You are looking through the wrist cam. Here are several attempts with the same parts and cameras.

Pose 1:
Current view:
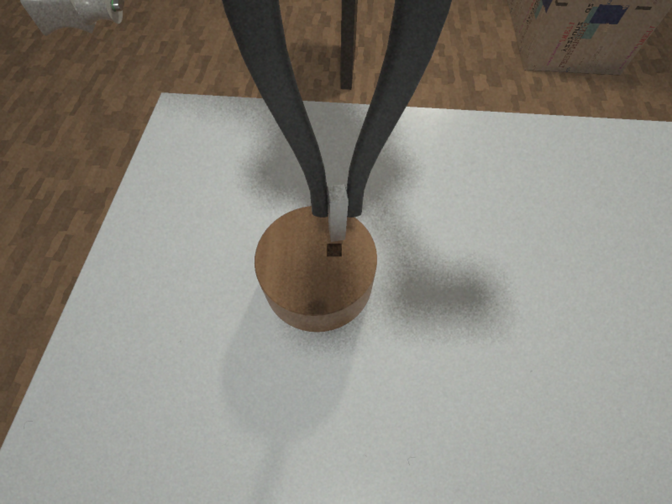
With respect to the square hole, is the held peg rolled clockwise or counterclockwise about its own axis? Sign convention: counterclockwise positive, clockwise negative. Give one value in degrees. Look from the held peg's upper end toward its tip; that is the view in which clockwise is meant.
9.3

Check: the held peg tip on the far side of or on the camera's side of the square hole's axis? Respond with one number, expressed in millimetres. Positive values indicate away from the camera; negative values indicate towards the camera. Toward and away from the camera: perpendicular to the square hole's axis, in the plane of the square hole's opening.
-0.1

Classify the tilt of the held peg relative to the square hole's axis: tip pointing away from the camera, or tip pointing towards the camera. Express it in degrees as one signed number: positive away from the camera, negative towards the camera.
10.8

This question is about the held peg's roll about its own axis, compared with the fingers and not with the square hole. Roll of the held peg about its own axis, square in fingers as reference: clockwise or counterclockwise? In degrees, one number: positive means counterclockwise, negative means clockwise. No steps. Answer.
9.2

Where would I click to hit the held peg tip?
(337, 234)

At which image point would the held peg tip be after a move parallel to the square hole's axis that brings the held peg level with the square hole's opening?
(337, 249)

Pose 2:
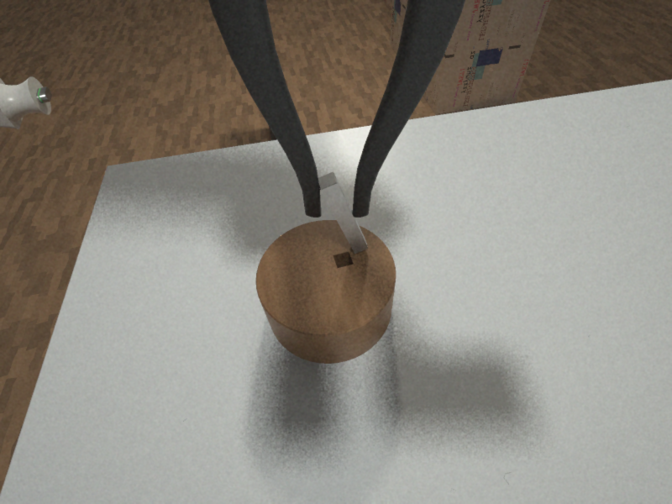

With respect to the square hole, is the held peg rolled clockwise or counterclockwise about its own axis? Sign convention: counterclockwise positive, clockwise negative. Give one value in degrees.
-2.6

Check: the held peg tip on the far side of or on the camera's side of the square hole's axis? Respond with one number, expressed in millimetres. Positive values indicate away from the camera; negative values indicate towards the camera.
7.1

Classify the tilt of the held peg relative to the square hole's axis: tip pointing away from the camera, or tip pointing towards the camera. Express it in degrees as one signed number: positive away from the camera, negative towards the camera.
4.1

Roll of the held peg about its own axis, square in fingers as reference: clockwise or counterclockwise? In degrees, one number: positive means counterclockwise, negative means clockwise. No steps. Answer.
13.5

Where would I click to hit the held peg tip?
(359, 245)

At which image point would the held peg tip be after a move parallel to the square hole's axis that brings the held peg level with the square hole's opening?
(359, 247)

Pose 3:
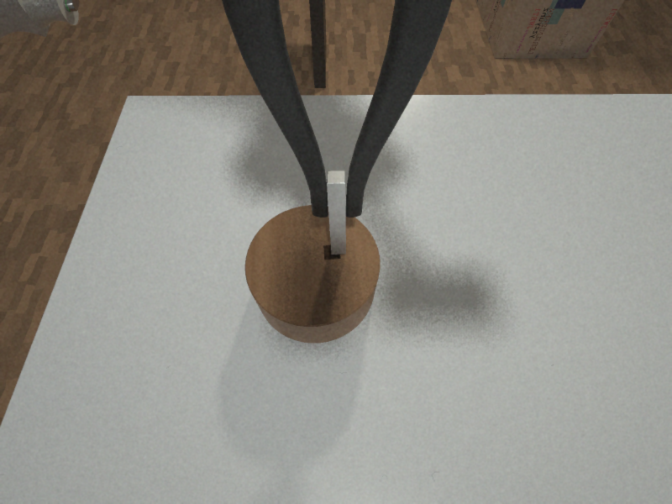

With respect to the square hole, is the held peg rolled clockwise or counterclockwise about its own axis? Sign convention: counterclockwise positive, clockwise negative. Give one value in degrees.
-5.0

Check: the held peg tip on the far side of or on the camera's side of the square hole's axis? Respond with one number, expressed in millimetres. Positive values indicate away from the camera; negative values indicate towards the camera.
0.8

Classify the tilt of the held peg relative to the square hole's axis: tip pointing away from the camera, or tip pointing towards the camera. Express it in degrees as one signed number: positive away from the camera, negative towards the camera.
-8.3

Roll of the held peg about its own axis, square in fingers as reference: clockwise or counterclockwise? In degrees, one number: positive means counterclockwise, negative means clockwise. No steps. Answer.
-0.1

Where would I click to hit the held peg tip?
(338, 248)

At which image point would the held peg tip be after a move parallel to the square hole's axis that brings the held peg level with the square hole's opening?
(338, 250)

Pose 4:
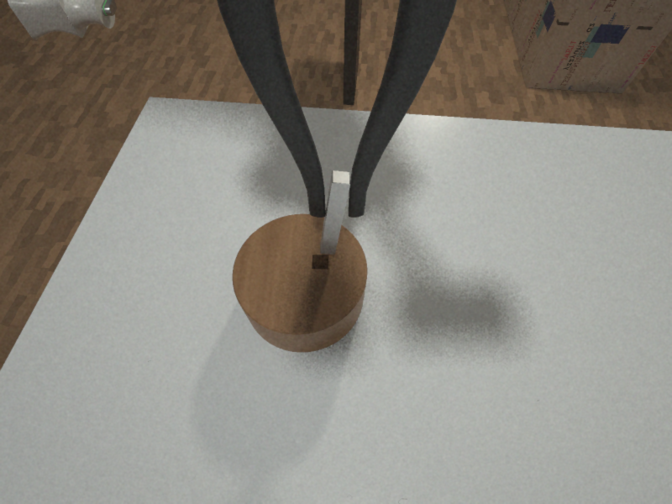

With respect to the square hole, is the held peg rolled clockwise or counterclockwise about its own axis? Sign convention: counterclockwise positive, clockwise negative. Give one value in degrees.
0.8

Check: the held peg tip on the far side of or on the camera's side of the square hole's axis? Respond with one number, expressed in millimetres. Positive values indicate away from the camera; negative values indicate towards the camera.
4.6

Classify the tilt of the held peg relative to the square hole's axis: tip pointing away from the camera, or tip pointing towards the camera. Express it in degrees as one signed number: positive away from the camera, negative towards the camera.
-5.4

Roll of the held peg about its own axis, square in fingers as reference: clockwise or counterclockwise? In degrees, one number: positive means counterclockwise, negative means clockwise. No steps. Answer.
0.4

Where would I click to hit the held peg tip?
(327, 248)

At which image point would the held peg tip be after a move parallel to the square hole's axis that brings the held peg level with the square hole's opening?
(327, 253)

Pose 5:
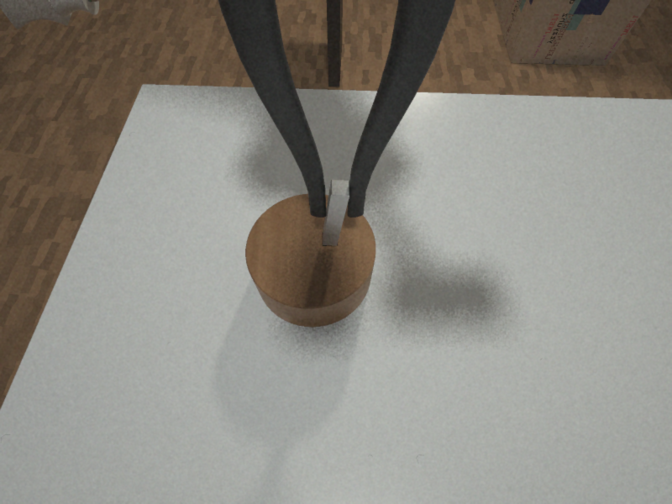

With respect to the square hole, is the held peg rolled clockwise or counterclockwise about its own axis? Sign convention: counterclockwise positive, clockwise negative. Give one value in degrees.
-2.3

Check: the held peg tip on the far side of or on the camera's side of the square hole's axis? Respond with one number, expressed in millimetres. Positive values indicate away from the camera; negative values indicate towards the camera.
-2.3

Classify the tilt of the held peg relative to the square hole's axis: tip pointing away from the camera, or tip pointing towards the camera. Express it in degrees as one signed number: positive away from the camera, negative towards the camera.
4.9

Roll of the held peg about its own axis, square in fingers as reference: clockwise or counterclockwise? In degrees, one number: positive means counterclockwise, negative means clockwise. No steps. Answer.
-0.2

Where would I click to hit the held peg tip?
(329, 239)

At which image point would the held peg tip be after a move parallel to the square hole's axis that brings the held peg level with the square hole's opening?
(329, 242)

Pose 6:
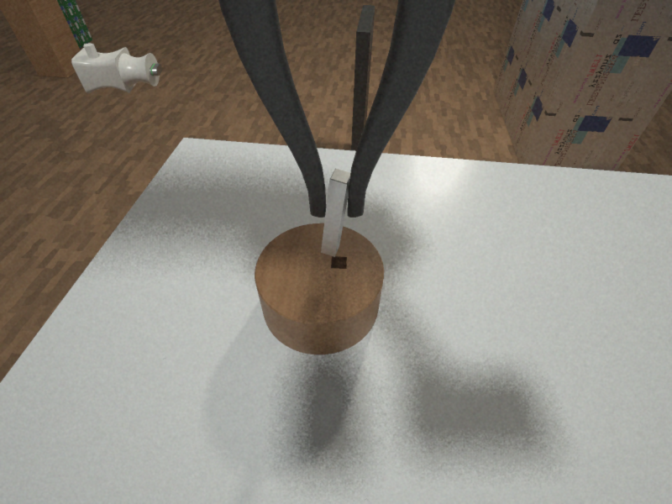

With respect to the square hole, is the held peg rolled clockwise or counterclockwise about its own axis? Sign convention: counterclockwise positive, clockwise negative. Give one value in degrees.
-15.8

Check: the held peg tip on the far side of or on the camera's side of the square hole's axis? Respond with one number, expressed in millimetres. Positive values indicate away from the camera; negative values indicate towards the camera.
-2.2

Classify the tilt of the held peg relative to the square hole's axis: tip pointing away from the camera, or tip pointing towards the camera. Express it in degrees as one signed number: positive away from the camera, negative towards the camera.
4.1

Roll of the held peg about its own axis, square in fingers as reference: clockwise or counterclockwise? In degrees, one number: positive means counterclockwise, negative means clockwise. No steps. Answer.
-18.4

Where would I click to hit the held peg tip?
(330, 249)

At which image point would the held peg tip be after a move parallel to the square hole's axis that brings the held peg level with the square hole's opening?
(330, 265)

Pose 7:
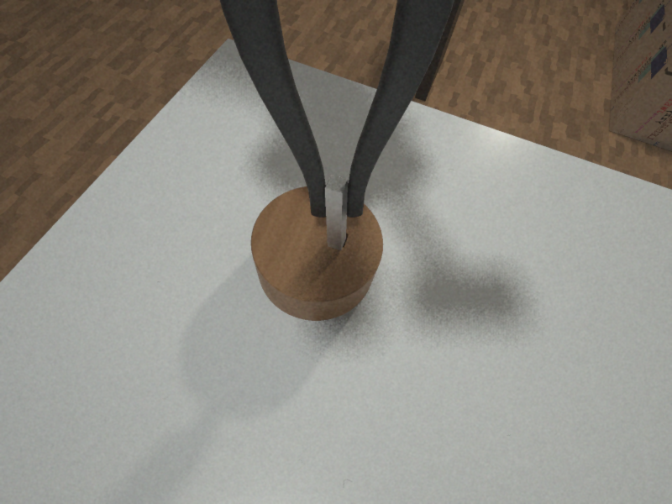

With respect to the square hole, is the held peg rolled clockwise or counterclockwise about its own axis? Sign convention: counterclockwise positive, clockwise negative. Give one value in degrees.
-2.2

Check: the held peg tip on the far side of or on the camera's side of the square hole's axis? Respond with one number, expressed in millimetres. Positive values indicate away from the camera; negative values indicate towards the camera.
-2.9

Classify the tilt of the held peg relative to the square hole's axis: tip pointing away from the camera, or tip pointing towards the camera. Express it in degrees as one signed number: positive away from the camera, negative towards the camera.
0.0

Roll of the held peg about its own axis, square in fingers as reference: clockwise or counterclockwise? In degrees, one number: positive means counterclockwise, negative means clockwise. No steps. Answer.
-19.8

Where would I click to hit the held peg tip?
(336, 242)

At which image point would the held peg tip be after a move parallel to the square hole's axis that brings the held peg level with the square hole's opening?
(336, 243)

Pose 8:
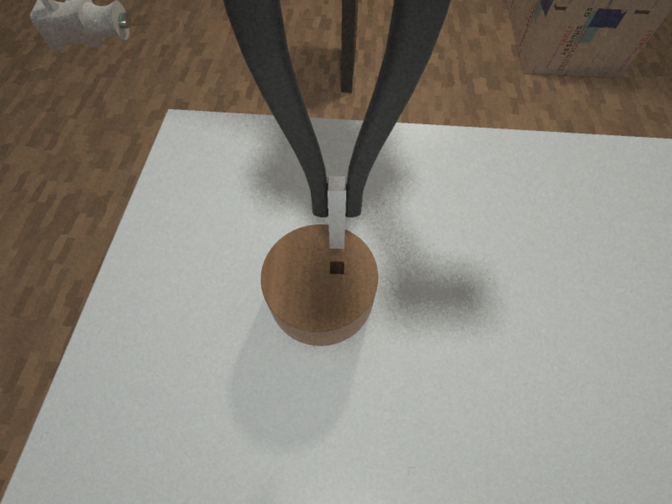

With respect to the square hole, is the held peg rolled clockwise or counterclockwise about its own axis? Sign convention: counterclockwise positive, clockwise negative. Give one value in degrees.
0.0

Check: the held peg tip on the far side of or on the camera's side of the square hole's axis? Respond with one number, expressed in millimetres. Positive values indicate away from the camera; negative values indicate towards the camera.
0.0

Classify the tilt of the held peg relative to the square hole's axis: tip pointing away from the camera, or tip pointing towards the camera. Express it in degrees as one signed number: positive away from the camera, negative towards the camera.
0.0

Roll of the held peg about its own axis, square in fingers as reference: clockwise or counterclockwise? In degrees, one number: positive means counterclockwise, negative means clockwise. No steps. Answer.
0.0

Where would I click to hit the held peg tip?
(336, 242)

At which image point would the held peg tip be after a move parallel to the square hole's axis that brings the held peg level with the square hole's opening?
(336, 267)
